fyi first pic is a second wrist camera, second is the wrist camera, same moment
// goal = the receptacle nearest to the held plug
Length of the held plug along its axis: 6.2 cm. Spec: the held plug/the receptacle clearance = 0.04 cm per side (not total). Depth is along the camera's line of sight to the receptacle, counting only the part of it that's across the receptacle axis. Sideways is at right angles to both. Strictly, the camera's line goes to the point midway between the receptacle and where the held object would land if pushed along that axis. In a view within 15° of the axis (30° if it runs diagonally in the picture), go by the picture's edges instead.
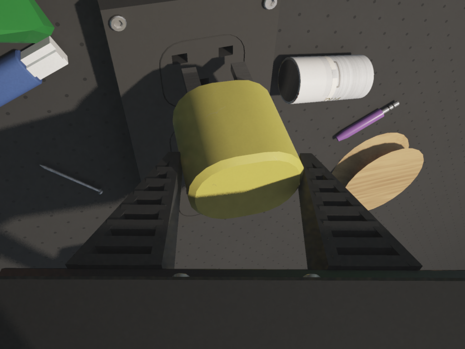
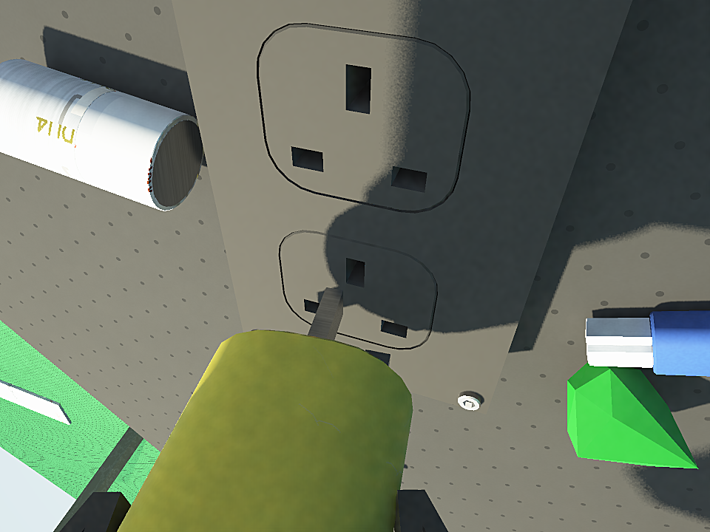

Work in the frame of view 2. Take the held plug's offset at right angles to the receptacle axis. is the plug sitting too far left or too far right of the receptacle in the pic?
too far left
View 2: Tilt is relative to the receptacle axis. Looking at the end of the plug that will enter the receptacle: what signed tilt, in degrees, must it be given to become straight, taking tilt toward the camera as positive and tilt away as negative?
4°
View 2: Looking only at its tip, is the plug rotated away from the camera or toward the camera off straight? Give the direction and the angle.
Away from the camera, 4°
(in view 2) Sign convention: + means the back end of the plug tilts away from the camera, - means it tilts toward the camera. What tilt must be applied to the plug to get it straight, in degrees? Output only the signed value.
+4
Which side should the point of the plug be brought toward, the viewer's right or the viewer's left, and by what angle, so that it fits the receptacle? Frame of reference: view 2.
The viewer's right, 5°
